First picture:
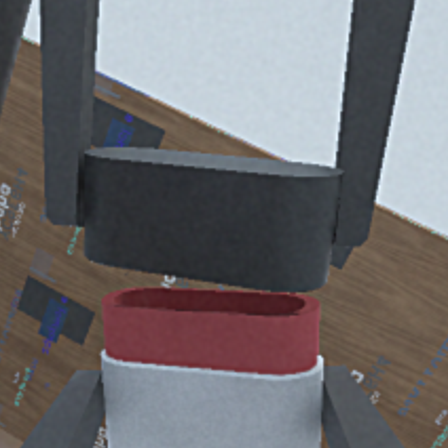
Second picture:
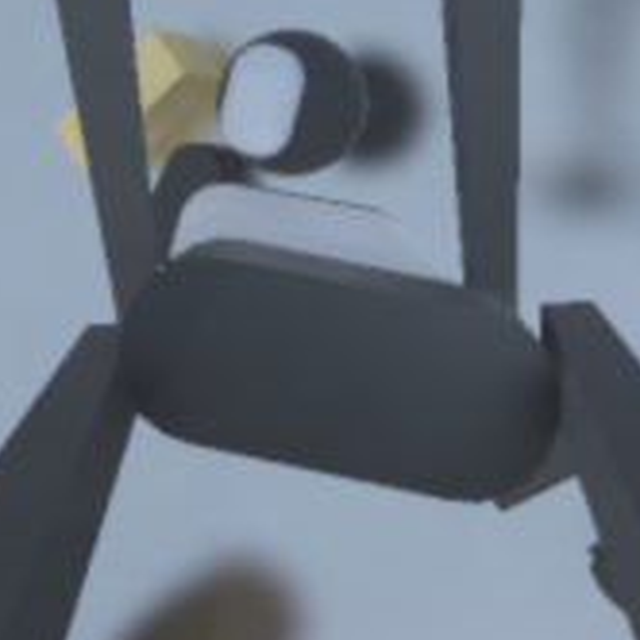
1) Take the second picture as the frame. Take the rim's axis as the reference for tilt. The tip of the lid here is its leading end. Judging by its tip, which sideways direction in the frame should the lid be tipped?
Left

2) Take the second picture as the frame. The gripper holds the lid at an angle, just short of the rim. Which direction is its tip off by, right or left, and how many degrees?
Right, 6 degrees

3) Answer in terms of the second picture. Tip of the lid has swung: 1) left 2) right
2

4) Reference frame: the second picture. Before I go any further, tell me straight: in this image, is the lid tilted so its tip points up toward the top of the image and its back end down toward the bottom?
No

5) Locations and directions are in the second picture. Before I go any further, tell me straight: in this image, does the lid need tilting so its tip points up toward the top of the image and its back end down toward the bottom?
Yes

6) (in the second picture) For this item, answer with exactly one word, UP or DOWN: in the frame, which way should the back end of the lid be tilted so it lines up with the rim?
DOWN

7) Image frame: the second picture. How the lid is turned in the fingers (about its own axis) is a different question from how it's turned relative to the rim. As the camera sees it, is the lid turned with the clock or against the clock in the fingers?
with

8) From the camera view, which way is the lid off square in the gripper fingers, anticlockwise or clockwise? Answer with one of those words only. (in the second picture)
clockwise

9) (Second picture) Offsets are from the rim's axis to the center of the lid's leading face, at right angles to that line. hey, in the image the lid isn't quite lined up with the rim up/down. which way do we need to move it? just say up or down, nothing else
down

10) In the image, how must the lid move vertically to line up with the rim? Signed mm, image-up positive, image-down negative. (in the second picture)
-2.8 mm

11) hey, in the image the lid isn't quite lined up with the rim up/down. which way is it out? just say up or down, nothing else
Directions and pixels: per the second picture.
up
